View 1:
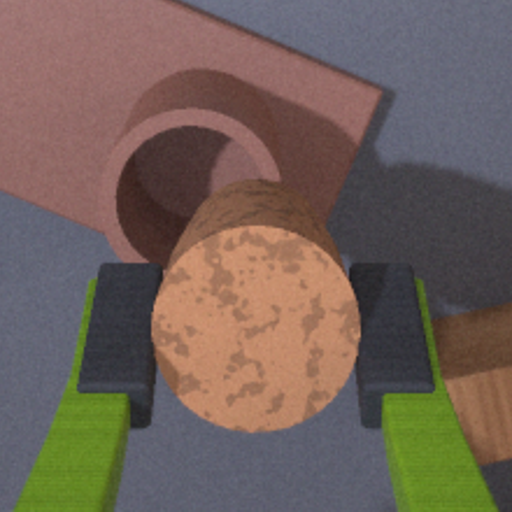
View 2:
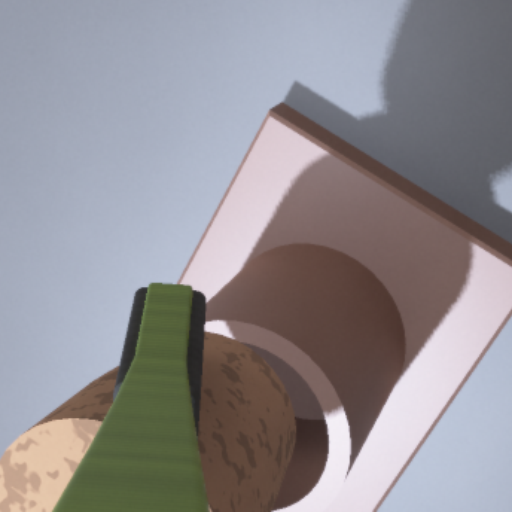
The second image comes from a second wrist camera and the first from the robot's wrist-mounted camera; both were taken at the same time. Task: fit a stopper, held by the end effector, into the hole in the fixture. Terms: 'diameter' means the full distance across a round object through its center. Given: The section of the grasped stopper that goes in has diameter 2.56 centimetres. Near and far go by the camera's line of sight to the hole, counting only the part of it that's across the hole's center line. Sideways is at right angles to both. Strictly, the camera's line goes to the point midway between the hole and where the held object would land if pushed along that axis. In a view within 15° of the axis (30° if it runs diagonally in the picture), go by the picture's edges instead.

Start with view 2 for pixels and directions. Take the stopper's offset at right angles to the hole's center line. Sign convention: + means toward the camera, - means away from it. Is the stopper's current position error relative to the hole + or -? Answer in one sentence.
The error is +.
